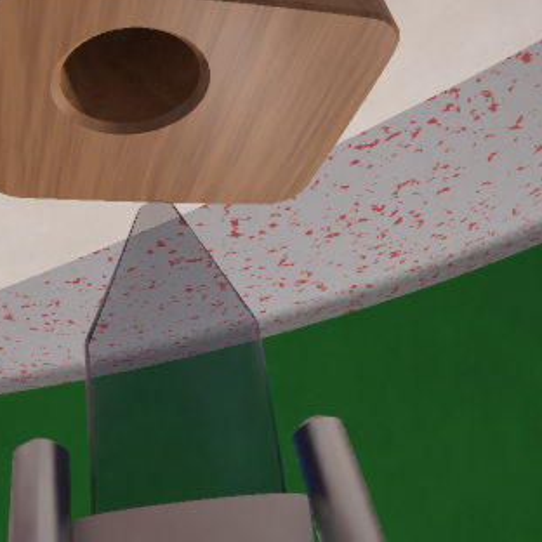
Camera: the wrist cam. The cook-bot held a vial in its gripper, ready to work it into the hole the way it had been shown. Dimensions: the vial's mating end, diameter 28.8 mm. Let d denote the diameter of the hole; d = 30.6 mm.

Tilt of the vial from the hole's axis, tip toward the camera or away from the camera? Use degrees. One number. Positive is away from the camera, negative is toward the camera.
+3.7

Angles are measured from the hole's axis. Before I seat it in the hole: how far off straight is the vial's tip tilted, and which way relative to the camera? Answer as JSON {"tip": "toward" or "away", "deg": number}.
{"tip": "away", "deg": 3.7}

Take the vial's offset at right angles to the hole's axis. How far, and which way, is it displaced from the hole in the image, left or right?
2.2 mm right

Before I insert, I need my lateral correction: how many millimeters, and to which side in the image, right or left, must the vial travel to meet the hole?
2.2 mm, left

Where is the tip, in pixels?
(156, 211)

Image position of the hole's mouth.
(131, 85)

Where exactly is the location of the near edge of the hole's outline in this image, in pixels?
(124, 34)

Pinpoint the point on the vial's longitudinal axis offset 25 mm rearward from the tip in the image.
(171, 335)

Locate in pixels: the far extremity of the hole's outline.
(136, 128)

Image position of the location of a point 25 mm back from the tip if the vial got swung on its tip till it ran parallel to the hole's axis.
(170, 338)

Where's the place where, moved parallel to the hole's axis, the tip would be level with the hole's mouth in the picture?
(141, 85)

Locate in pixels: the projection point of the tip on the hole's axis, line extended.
(144, 212)

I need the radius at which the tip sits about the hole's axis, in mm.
2.3
